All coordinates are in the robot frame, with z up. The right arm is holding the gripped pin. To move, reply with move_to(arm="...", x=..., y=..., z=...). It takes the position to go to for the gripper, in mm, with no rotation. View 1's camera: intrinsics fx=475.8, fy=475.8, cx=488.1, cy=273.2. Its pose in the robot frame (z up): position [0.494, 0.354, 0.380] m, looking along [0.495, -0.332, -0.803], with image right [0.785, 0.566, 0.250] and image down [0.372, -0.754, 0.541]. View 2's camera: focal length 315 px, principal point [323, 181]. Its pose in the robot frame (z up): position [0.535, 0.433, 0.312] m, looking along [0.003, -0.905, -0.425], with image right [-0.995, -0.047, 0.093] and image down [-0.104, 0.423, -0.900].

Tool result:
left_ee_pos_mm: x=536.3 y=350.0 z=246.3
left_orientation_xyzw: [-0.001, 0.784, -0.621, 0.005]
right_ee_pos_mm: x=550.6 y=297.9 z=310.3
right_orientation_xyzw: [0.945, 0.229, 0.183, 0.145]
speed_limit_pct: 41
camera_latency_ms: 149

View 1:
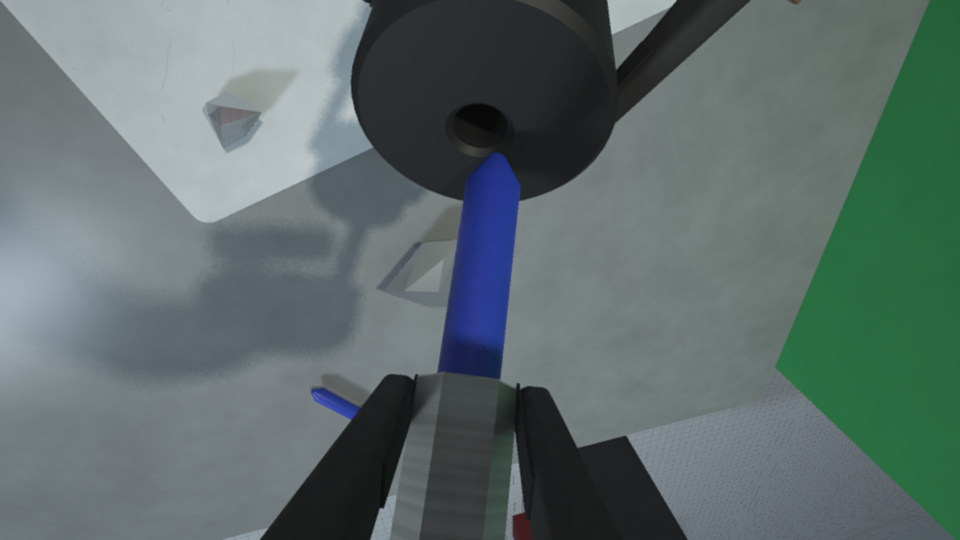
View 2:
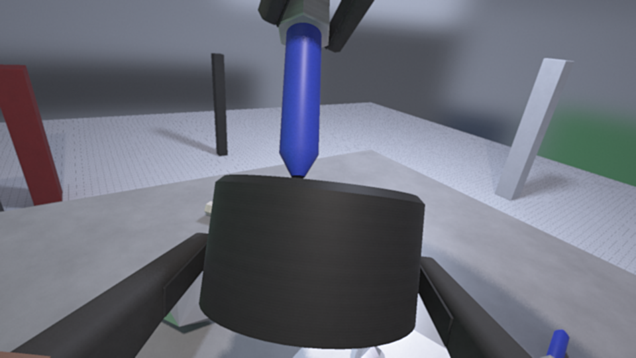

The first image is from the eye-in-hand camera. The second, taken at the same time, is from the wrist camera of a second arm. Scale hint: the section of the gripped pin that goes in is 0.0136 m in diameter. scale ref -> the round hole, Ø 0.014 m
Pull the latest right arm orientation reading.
[0.945, 0.229, 0.183, 0.145]
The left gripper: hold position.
move_to(arm="left", x=536.3, y=350.0, z=246.3)
